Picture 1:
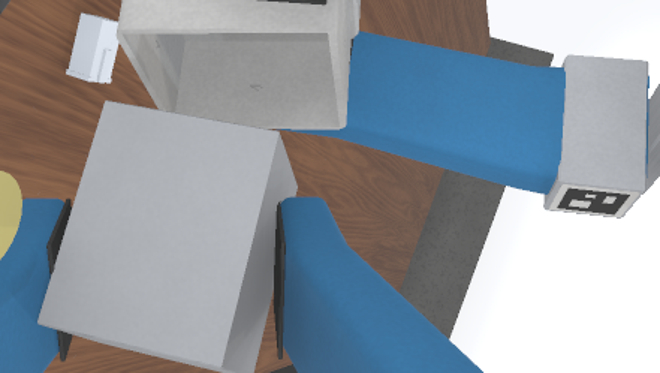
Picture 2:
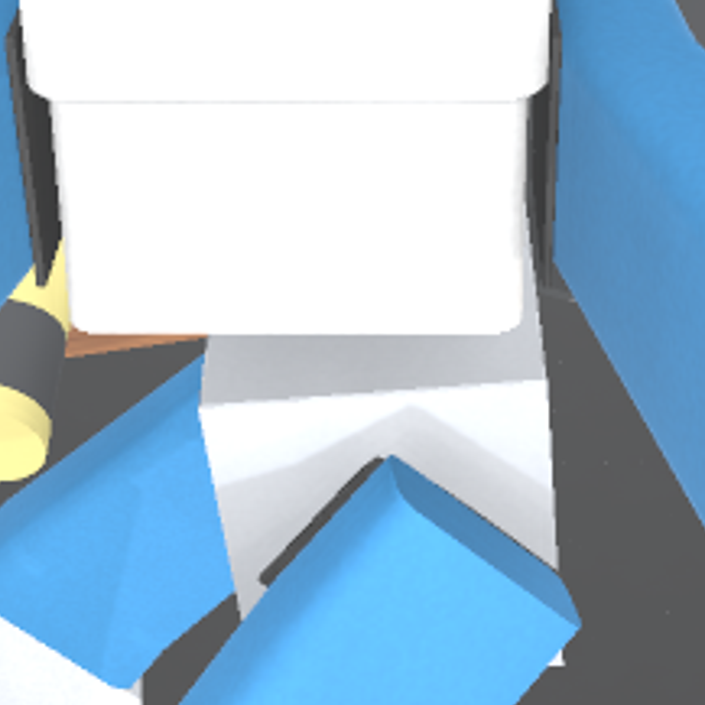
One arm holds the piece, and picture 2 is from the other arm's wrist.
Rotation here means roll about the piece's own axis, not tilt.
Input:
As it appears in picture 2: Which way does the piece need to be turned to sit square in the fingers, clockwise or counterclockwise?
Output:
Counterclockwise
